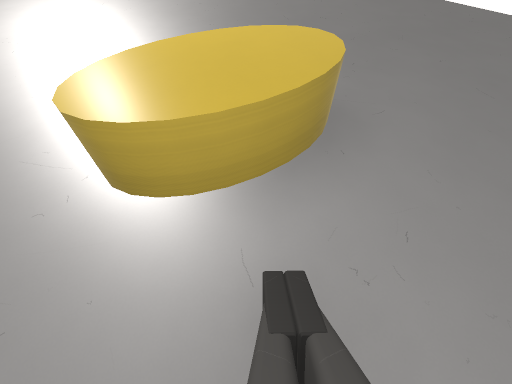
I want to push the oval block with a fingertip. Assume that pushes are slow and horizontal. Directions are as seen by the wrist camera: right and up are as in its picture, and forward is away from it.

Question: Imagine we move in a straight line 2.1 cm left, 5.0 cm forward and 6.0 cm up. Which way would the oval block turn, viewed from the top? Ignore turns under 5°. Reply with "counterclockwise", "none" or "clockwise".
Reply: none
